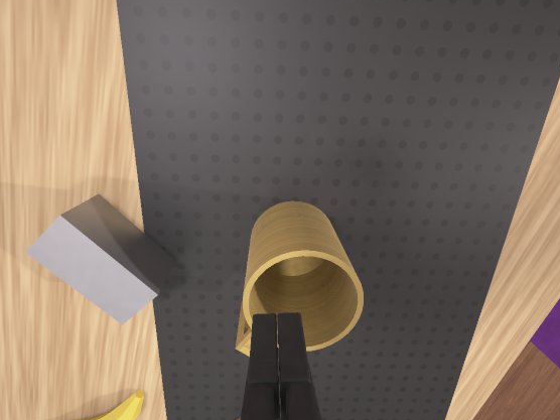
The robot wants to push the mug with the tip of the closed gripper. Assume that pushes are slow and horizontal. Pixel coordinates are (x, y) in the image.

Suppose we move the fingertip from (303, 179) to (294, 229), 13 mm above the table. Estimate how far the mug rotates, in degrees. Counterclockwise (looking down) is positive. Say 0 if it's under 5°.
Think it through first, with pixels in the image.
In the image, it goes mostly down.
The center of mass is at (290, 268). Projected to the push's height, it's at (288, 253).
The push's line passes through the center of mass.
Pushing down, through the center of mass, slides it with almost no turn.
Answer: 0
